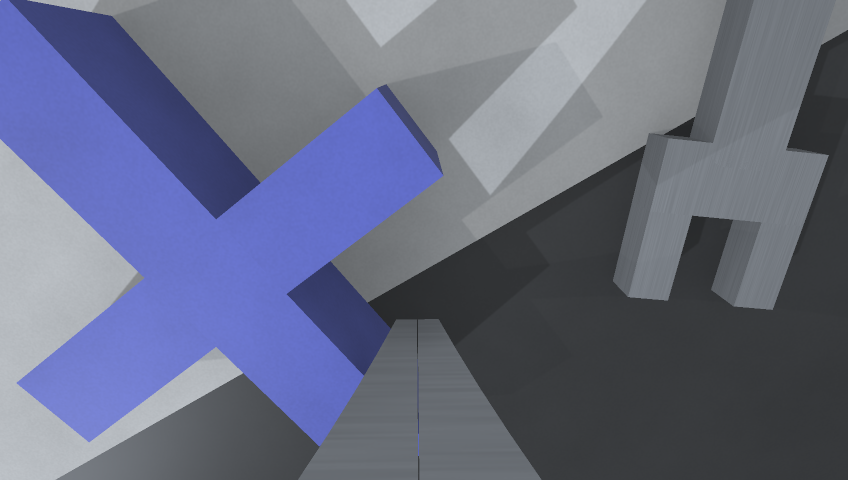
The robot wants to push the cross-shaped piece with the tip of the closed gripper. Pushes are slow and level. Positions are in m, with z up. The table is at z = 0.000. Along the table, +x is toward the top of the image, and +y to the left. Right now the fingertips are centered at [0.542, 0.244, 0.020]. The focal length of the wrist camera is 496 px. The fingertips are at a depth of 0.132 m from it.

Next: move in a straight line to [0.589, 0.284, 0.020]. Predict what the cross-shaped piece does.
It slides, and turns counterclockwise by about 30° (seen from above).

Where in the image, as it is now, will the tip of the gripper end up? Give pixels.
[244, 155]

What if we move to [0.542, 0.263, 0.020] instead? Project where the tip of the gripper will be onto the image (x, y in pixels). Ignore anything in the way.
[344, 331]

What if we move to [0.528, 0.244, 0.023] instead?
[417, 383]
